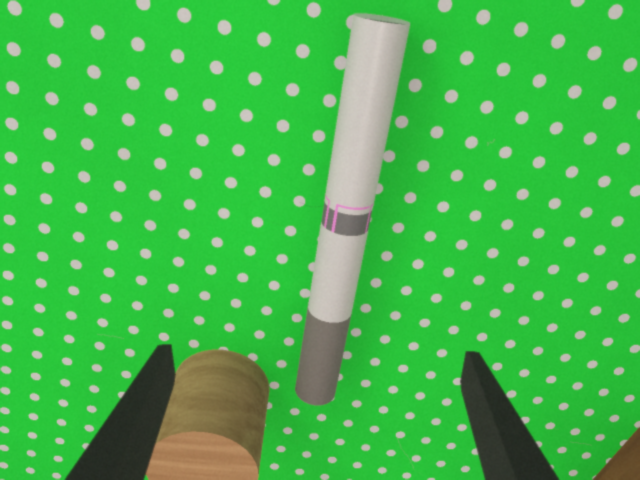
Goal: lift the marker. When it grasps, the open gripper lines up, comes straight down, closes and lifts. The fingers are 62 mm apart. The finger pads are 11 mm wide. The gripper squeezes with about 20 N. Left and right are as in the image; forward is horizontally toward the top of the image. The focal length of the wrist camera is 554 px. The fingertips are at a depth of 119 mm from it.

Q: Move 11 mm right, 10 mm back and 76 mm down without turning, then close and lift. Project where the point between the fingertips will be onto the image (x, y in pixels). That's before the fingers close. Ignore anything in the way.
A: (353, 238)

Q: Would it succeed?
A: Yes
